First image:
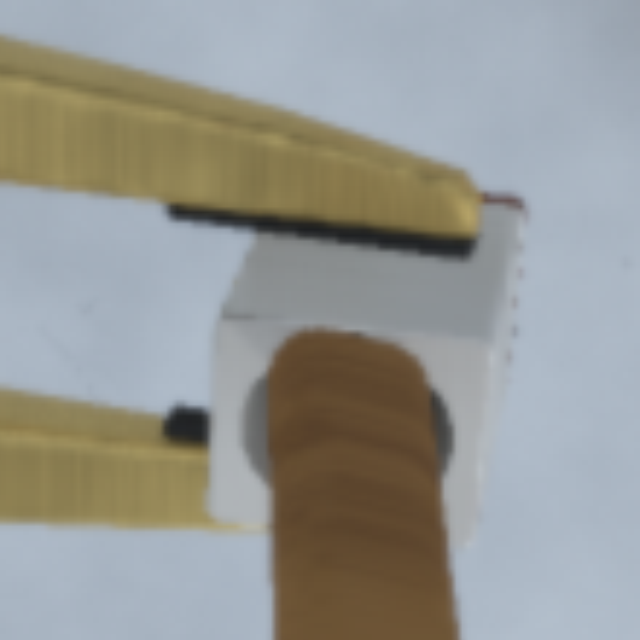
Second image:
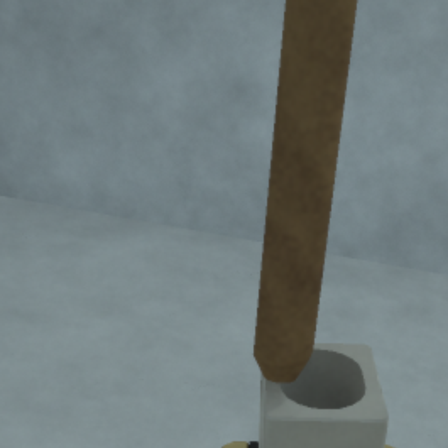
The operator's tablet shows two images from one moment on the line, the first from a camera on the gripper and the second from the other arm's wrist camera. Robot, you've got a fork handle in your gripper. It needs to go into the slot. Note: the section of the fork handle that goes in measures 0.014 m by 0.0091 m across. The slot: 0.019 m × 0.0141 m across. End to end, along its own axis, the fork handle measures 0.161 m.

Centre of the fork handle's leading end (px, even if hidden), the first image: (346, 364)
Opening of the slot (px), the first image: (346, 435)
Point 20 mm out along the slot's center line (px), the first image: (316, 529)
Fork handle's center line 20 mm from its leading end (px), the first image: (354, 471)
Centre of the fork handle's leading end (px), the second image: (281, 373)
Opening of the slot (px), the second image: (321, 377)
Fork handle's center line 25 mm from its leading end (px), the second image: (298, 220)
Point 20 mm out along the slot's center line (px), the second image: (331, 265)
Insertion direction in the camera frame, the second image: [-0.03, 0.82, 0.58]
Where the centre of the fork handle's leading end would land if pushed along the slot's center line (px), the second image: (281, 377)
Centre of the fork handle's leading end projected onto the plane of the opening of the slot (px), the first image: (348, 360)

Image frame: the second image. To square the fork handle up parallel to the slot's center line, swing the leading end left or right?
Right

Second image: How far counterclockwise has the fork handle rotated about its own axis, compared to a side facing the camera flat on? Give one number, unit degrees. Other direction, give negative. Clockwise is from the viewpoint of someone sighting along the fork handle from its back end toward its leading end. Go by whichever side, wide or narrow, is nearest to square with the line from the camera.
-8

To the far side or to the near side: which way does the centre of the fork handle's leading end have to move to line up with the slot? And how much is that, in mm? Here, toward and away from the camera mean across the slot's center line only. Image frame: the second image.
0.9 mm to the far side

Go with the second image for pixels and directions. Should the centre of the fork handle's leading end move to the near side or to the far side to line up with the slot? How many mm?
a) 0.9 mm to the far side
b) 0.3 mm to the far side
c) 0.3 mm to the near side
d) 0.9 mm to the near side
a

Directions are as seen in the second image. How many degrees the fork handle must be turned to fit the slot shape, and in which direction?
13° counterclockwise

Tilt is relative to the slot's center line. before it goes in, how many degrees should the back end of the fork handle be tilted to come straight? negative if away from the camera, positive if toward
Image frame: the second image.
+10°

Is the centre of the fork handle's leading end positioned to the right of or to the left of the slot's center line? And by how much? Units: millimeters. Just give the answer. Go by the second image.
6.7 mm left

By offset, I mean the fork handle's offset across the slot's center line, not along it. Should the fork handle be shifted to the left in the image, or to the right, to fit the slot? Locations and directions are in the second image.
It should be shifted to the right.

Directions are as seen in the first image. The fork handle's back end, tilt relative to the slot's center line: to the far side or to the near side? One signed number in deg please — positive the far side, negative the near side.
1
